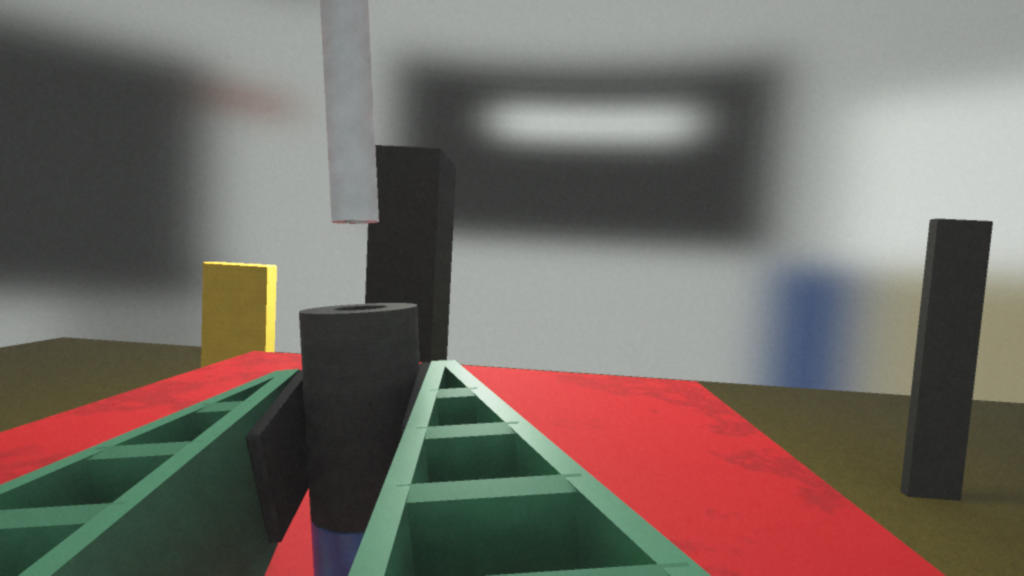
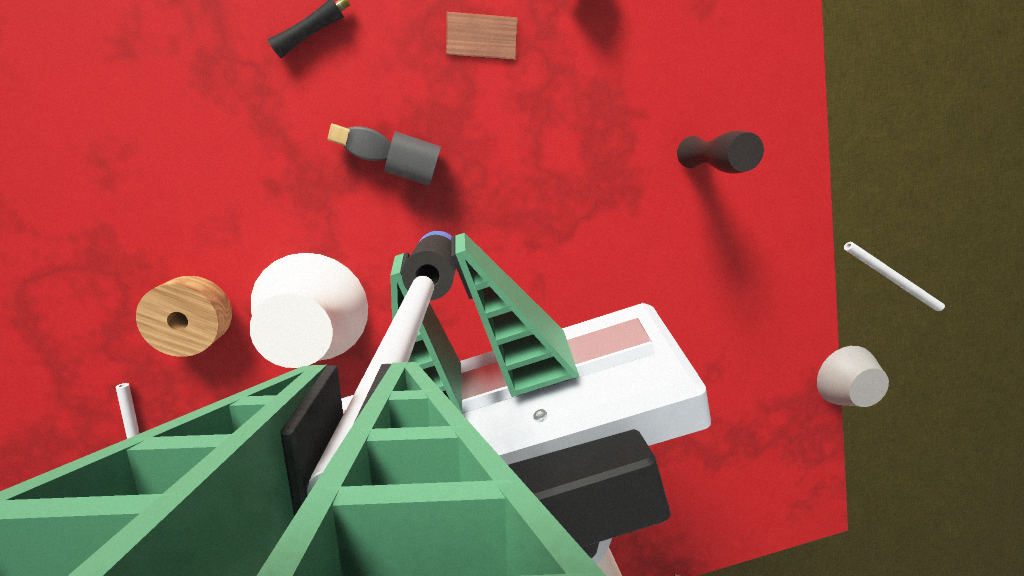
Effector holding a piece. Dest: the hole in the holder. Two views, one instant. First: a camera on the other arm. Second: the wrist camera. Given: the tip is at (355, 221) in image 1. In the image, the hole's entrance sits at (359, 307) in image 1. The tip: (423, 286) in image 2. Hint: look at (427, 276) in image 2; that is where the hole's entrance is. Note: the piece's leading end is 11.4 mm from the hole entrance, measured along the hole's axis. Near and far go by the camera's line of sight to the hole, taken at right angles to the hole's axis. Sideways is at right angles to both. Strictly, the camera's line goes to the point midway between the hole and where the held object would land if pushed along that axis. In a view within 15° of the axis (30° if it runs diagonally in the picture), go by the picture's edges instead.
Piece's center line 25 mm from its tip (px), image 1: (345, 27)
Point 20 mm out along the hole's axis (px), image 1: (352, 156)
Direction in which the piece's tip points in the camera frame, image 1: [0.03, 1.00, 0.05]
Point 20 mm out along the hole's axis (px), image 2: (419, 295)
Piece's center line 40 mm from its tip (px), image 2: (398, 341)
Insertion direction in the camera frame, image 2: [-0.03, -0.28, 0.96]
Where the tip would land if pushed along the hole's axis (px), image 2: (427, 276)
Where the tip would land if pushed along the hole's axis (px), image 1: (359, 307)
